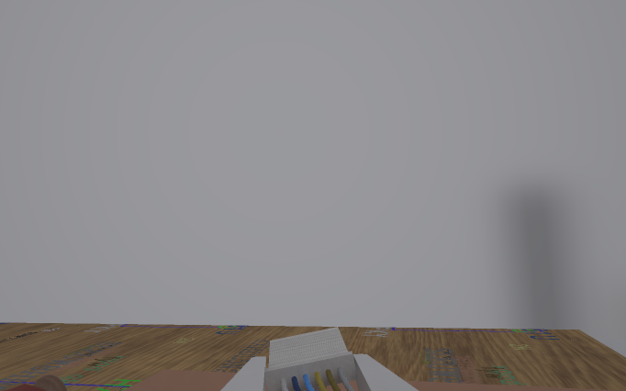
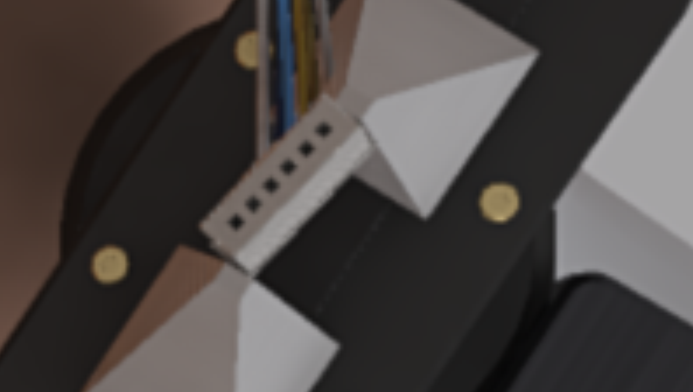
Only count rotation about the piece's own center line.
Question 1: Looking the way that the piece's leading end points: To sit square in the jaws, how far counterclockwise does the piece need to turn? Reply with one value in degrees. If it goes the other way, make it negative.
-10

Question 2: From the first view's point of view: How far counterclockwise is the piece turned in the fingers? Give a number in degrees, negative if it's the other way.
+10

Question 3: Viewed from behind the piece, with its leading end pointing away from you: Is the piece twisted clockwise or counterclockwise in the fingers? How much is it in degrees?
10° counterclockwise

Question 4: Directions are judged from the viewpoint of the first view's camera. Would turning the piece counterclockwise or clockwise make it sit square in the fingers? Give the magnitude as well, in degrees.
10° clockwise
